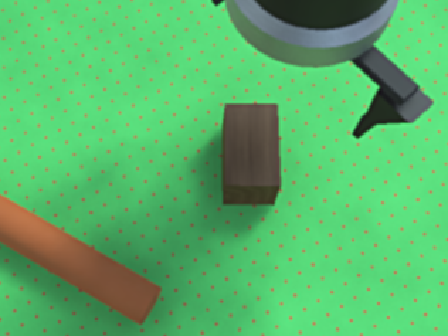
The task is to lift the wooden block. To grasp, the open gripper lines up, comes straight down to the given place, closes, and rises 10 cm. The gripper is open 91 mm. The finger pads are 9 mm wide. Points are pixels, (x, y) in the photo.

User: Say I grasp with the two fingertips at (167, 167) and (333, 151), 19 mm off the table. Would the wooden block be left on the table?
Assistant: No
